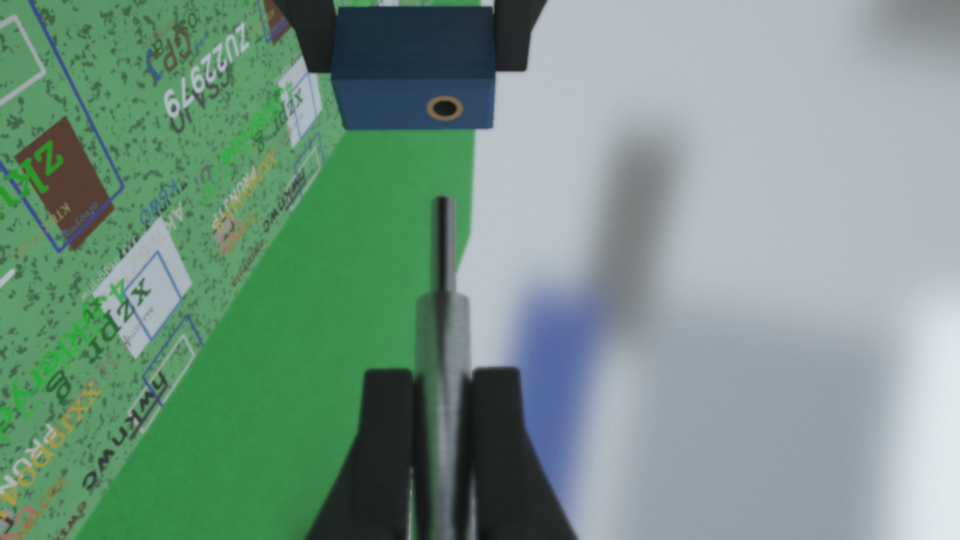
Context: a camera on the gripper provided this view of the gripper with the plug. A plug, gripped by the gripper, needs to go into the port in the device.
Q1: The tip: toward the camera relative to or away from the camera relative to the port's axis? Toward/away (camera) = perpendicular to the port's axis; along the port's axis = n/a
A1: Toward

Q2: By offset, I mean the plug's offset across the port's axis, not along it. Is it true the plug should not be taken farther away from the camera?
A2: No

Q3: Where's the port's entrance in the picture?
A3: (444, 108)

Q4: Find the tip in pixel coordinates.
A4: (443, 199)

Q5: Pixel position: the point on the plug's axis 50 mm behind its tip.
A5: (442, 536)

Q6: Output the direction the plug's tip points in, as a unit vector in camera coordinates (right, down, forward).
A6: [-0.02, -0.90, 0.44]

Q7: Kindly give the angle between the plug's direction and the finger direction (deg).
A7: 16 degrees

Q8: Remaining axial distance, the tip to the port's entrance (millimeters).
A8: 20.7 mm

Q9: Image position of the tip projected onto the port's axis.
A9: (444, 206)

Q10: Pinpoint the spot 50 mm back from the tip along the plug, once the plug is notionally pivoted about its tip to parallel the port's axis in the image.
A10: (442, 536)
